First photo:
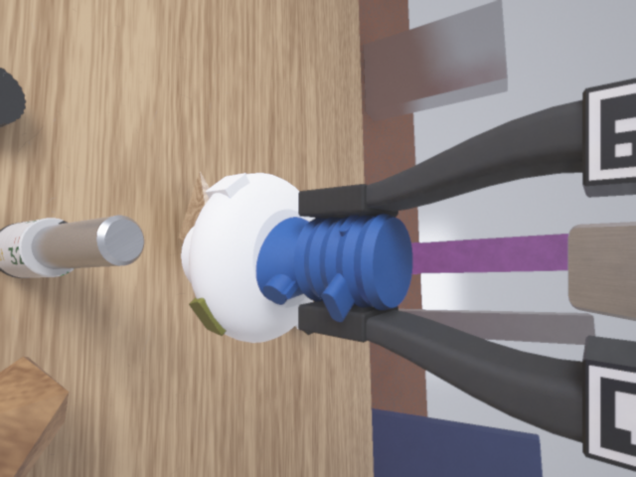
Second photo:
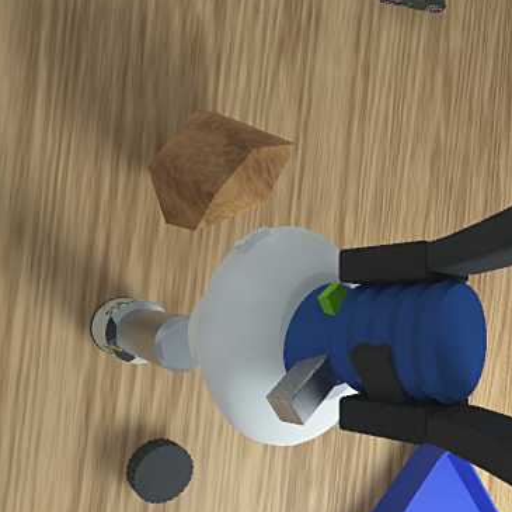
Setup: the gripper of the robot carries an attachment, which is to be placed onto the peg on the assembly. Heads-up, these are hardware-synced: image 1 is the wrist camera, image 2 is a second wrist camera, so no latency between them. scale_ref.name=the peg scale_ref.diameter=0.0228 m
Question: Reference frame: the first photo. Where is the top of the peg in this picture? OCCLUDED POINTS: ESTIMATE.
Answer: x=125, y=240
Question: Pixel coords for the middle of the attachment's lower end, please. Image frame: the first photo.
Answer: x=214, y=255
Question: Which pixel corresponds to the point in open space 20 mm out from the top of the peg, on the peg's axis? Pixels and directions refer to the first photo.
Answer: x=155, y=237
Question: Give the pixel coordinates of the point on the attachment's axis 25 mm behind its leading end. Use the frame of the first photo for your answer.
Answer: x=258, y=257
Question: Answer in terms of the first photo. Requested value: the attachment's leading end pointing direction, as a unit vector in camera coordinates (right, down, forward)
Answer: [-0.79, 0.00, 0.62]
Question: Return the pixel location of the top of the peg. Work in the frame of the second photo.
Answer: x=186, y=344
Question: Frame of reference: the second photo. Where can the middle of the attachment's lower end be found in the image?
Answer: x=230, y=332
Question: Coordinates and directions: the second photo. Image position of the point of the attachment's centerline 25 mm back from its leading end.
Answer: x=286, y=334
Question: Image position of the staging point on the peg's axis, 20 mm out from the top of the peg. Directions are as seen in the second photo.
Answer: x=207, y=350
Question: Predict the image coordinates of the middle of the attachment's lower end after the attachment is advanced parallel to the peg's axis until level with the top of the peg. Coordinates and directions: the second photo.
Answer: x=174, y=321
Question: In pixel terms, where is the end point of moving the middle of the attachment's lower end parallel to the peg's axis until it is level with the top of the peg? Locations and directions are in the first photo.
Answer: x=135, y=260
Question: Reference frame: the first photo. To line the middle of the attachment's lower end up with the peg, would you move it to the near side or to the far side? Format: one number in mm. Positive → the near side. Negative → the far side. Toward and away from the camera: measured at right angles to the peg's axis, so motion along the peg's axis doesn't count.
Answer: +4.4
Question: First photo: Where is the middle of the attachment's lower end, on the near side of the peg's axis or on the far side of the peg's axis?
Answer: Far side
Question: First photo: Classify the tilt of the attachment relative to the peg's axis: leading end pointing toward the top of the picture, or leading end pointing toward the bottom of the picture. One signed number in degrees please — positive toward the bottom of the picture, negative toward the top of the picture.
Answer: -3
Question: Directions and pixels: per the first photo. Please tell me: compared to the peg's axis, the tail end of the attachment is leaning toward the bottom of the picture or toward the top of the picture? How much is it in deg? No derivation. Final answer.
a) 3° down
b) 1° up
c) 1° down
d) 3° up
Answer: a
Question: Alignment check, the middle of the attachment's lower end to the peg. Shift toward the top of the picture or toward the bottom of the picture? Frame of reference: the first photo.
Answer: Up
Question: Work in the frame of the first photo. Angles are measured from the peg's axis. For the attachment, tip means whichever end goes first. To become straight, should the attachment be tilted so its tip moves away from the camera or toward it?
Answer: It should be tilted so its tip moves toward the camera.
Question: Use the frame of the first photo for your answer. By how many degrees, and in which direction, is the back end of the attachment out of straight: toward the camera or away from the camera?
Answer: 11°, toward the camera
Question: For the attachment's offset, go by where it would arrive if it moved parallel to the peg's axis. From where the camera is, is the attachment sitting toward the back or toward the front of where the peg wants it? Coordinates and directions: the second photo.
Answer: front
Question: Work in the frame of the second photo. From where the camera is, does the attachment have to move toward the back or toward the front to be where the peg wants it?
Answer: back
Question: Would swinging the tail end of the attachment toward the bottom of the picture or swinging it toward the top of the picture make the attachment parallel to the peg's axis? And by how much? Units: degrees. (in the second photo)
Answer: Down, 6°
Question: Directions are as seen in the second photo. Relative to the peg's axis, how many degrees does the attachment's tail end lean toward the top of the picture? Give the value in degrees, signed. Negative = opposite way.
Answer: +6
